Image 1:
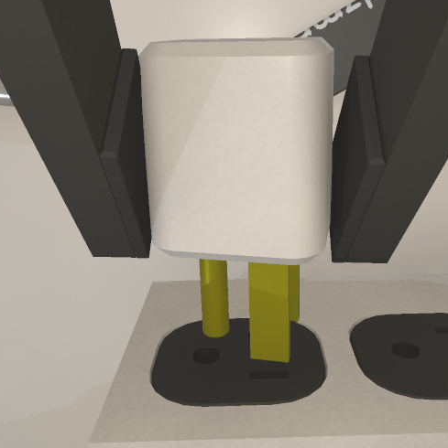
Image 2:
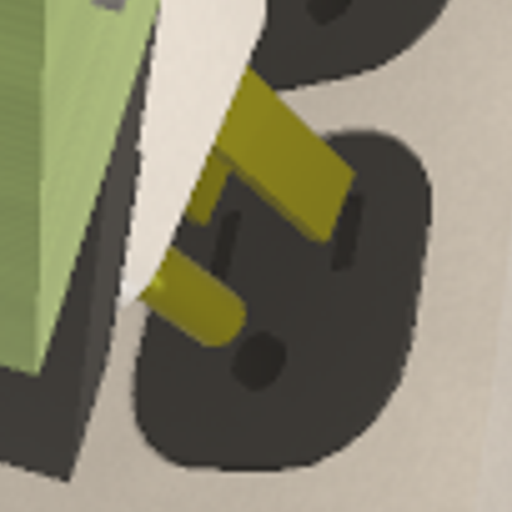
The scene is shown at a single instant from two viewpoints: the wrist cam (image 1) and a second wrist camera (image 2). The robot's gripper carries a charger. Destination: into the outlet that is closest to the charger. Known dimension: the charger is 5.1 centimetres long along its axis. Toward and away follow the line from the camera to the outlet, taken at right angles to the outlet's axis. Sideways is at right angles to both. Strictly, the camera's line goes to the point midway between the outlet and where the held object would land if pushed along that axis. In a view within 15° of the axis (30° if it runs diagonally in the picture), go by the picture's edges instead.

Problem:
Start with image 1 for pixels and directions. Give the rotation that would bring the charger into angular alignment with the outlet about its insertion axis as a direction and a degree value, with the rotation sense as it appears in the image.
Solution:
anticlockwise 13 deg
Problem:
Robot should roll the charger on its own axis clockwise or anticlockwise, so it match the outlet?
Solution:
anticlockwise
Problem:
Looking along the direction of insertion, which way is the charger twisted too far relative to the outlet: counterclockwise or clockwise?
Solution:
clockwise
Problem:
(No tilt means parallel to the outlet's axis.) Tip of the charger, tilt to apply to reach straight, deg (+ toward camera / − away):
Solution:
2°
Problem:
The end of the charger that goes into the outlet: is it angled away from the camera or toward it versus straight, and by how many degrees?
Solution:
Away from the camera, 2°
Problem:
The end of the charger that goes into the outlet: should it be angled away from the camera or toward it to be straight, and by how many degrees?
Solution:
Toward the camera, 2°
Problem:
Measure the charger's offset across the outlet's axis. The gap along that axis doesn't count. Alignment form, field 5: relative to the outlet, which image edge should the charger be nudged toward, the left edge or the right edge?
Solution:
Left edge
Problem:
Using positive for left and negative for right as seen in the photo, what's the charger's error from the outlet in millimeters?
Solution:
-2 mm
